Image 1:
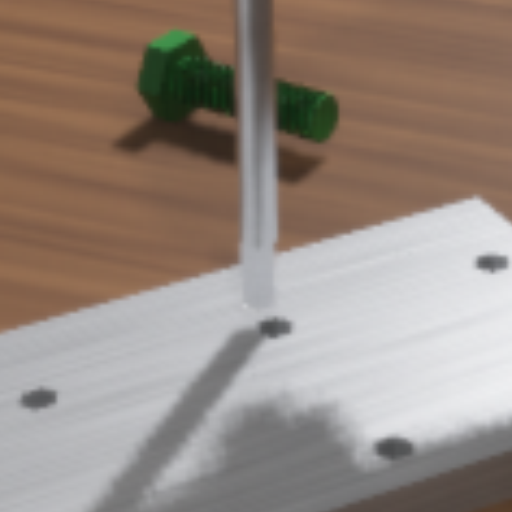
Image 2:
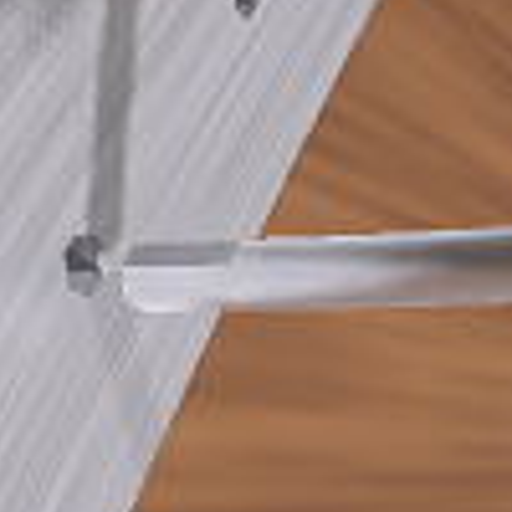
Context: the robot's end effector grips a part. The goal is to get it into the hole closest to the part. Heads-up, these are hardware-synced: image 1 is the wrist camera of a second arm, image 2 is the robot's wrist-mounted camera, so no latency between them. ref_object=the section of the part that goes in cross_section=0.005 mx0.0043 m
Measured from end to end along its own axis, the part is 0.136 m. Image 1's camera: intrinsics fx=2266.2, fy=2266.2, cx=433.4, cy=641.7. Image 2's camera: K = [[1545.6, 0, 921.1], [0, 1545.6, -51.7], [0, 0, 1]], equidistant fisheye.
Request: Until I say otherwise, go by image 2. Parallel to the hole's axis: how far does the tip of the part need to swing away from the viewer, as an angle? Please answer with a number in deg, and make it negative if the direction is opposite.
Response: -4
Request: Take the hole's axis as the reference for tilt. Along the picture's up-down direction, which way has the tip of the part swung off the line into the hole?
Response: Downward
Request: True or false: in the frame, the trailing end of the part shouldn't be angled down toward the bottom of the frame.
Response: False
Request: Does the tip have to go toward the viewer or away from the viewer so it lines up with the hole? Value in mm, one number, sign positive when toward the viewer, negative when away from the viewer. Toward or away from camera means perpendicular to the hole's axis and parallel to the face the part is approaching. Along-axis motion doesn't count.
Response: +2.1
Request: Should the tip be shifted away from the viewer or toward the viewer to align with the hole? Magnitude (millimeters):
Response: 2.1 mm toward
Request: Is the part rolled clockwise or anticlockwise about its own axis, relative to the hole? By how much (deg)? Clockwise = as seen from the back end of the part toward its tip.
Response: Unclear from this view: probably between 25° clockwise and 4° anticlockwise. I'd look again from closer, or from another side.
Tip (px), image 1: (259, 300)
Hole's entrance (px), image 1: (274, 327)
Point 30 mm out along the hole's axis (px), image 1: (259, 121)
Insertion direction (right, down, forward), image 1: [0.02, 0.78, 0.63]
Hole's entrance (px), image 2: (84, 262)
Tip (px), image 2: (136, 278)
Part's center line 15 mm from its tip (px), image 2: (308, 273)
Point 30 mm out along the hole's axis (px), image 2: (459, 282)
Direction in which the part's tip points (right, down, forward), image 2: [-0.99, 0.11, 0.12]
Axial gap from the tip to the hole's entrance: 3.4 mm
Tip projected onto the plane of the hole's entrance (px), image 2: (100, 275)
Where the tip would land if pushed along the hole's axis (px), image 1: (261, 322)
